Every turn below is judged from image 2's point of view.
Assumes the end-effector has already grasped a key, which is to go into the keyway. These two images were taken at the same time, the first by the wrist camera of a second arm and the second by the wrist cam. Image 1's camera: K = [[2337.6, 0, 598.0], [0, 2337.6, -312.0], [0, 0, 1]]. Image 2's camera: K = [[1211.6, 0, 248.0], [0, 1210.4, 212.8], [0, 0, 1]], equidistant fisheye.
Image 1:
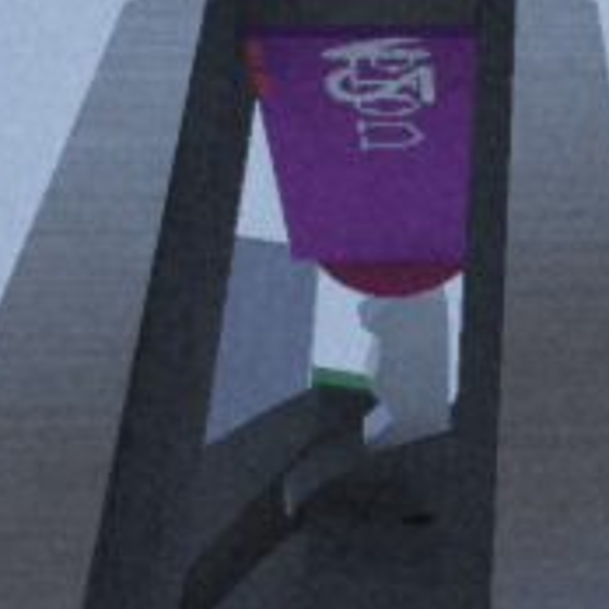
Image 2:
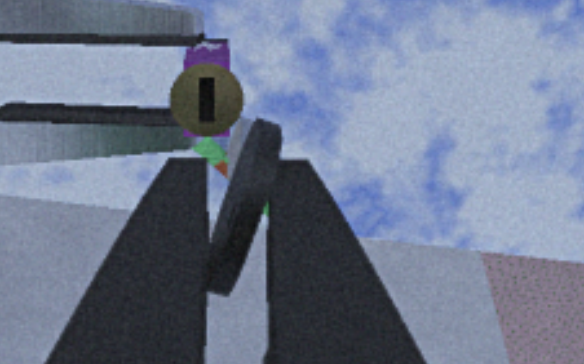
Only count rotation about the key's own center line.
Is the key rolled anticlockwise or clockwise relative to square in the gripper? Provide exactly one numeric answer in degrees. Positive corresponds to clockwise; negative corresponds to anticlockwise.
+18.5
